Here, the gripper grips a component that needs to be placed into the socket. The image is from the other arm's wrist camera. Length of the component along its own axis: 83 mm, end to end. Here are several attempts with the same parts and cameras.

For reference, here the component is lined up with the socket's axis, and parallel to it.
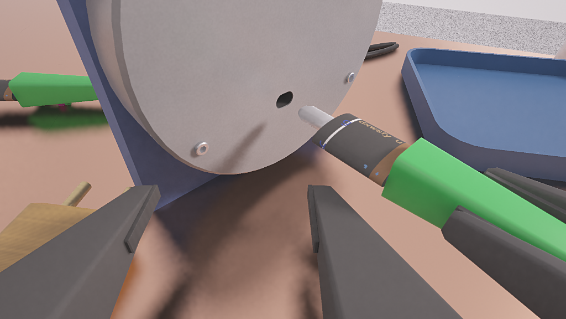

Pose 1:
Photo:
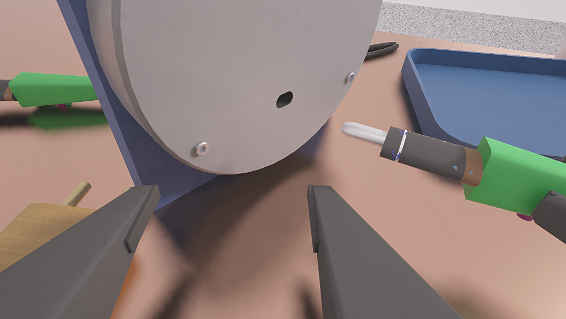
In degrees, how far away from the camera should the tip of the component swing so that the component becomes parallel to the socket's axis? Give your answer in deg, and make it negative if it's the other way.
+16

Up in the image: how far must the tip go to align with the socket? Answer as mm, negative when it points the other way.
-2

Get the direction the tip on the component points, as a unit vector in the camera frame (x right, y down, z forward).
[-0.89, -0.32, 0.33]

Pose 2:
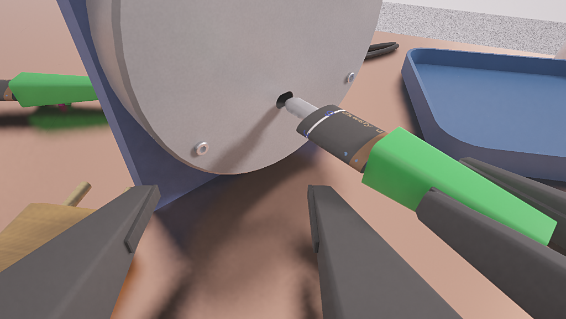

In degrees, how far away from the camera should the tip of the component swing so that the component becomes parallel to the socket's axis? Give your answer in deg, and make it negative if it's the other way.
0

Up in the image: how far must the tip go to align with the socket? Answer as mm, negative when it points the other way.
0

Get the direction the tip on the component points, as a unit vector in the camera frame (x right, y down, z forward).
[-0.68, -0.50, 0.54]

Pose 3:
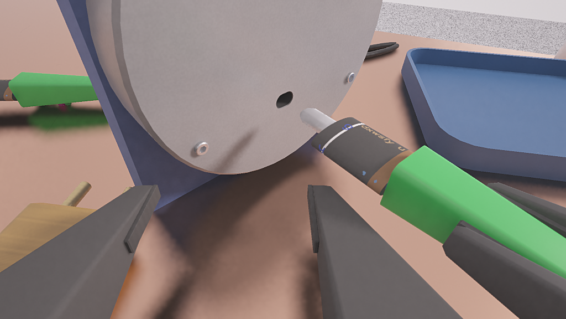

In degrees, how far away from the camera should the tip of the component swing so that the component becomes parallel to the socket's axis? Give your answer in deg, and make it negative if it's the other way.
-3

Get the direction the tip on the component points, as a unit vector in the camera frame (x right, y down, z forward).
[-0.63, -0.52, 0.57]

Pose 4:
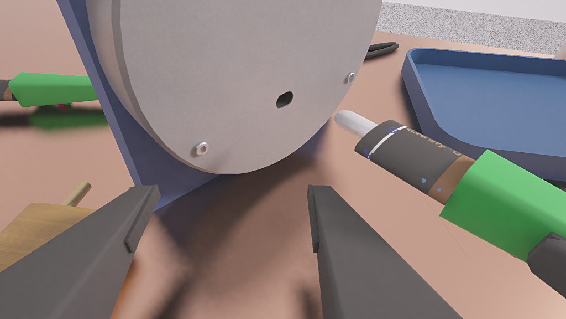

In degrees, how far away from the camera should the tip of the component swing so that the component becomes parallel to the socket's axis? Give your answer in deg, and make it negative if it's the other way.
-1

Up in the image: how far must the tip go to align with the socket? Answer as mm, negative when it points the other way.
-5

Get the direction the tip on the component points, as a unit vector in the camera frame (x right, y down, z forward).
[-0.67, -0.50, 0.55]

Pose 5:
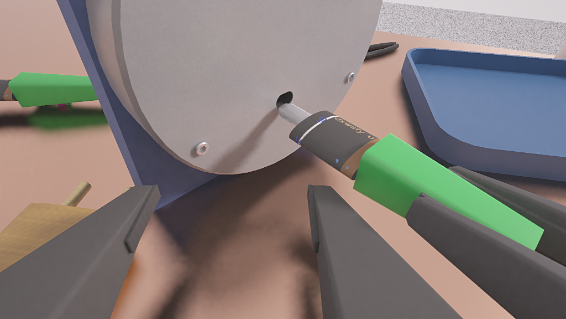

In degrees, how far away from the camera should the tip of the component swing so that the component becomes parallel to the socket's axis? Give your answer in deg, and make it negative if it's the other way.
0

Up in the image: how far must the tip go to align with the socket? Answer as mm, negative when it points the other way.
+3

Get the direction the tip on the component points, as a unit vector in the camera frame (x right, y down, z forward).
[-0.68, -0.50, 0.54]

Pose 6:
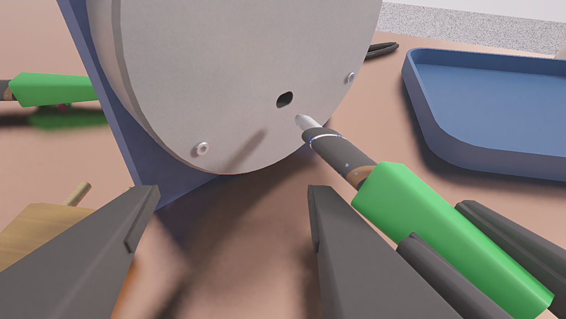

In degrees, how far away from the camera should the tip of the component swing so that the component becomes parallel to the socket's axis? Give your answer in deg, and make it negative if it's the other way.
-9

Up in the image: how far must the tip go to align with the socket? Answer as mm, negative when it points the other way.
+3

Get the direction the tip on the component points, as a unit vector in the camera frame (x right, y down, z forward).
[-0.52, -0.56, 0.64]
